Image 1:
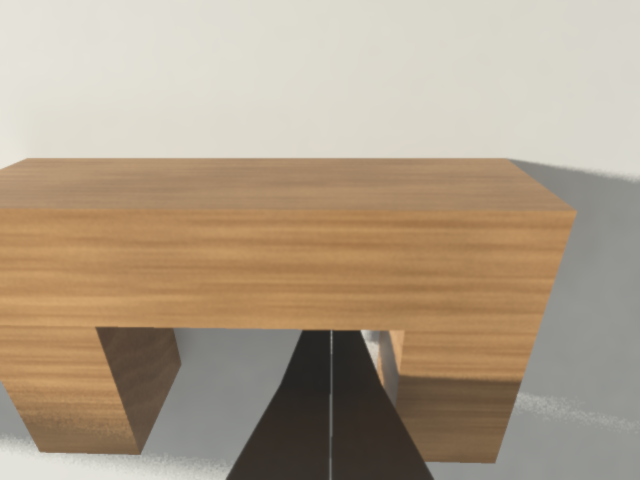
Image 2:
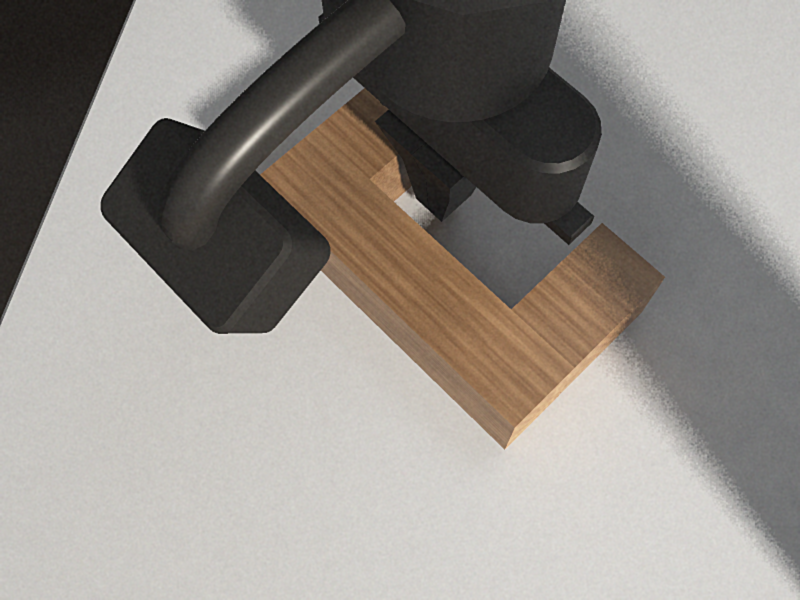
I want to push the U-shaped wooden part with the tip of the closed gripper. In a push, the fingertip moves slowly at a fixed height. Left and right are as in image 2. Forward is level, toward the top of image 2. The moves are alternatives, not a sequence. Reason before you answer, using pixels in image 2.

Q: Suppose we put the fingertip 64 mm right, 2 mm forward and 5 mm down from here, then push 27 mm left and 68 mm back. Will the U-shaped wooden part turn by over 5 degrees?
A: Center of mass: [439, 259]
Path: [618, 197] to [555, 375]
Looking along the push, its line passes 51 mm left of the center of mass.
Pushing on the left turns it clockwise.
Answer: Yes

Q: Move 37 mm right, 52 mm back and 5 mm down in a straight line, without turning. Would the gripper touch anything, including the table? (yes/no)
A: Path of the gripper's tip: [443, 198] to [553, 339]
Height above the table: 10 mm to 5 mm
After 40 mm, a finger hits the U-shaped wooden part at [522, 298].
Answer: yes

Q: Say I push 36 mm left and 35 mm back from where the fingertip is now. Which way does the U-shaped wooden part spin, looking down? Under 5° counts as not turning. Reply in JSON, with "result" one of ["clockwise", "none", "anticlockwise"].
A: Center of mass: [439, 259]
Path: [443, 198] to [342, 288]
Looking along the push, its line passes 18 mm right of the center of mass.
Pushing on the right turns it counterclockwise.
Answer: {"result": "anticlockwise"}

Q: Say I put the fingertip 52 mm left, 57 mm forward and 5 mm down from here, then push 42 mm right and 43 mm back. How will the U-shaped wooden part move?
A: Center of mass: [439, 259]
Path: [306, 71] to [416, 170]
Looking along the push, its line passes 23 mm left of the center of mass.
Pushing on the left turns it clockwise.
Answer: It slides, and turns clockwise by about 5° (seen from above).

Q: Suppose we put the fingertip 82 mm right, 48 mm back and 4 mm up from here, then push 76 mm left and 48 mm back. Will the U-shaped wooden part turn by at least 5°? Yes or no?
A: Center of mass: [439, 259]
Path: [687, 319] to [466, 459]
Looking along the push, its line passes 63 mm left of the center of mass.
Pushing on the left turns it clockwise.
Answer: Yes

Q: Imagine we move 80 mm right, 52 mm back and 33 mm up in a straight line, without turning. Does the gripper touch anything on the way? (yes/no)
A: Path of the gripper's tip: [443, 198] to [708, 301]
Height above the table: 10 mm to 43 mm
After 48 mm, a finger hits the U-shaped wooden part at [593, 232].
Answer: yes
